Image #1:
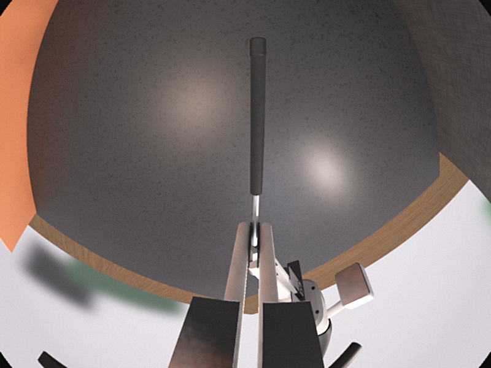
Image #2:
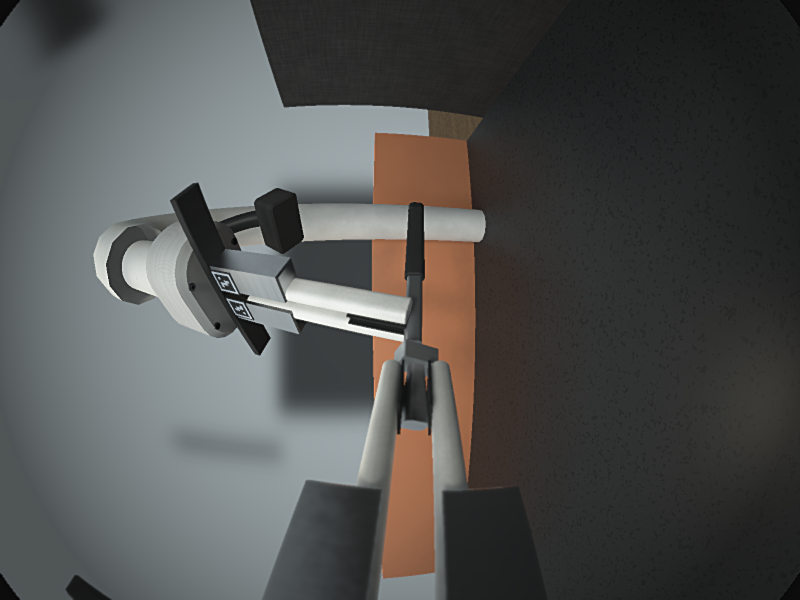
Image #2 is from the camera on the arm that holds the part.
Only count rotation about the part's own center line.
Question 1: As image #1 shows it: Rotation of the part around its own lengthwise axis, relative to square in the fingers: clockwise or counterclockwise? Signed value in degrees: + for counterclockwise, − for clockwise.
26

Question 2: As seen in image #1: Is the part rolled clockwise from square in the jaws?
No

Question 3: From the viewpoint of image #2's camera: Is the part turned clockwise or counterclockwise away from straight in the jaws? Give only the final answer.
Clockwise

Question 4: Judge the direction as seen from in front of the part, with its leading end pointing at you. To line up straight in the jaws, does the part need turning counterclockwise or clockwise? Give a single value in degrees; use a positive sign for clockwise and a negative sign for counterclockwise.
26

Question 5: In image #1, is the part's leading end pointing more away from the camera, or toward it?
Toward
